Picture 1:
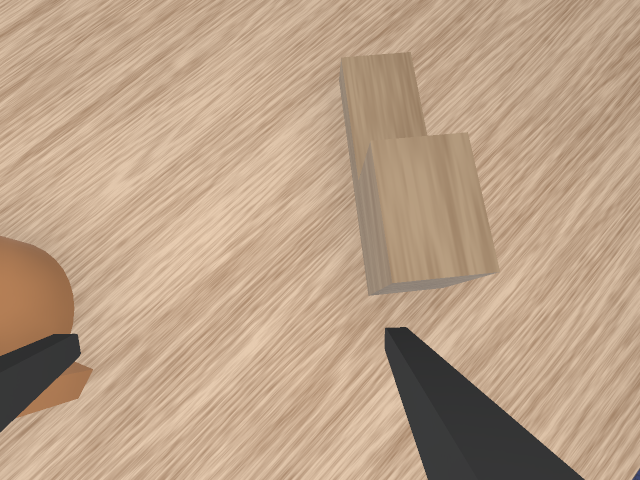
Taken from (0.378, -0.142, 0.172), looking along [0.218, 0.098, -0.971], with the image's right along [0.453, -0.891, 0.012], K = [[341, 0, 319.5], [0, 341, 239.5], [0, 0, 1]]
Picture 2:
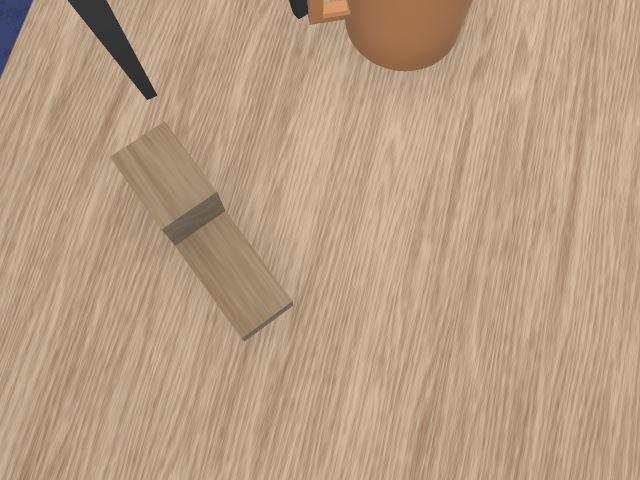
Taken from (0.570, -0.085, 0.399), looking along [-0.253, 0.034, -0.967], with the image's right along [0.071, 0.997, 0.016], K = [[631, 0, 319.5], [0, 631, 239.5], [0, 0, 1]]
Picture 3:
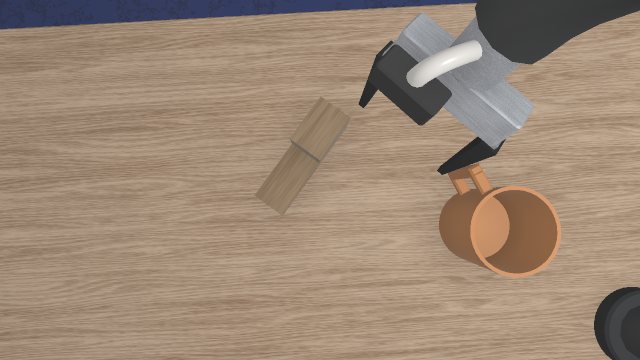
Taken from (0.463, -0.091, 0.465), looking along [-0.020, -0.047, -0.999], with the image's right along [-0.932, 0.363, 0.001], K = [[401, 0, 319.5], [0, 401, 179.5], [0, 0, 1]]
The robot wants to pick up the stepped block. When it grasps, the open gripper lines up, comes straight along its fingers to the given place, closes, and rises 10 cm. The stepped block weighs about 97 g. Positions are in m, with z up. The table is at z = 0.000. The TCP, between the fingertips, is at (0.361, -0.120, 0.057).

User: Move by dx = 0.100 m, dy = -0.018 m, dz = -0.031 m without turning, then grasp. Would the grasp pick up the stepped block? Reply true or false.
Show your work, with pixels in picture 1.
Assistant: Open fingertips: (285, 159) and (493, 157)
Their height above the table: 0.026 m
Way in: clear.
The fingers overlap it by 0.034 m from their tips.
Width at the pads: 0.038 m
Once gripped, the pads press on it head-on.
Weight: about 97 g
Center of mass: (401, 190)
The pads can hold that.
Answer: true
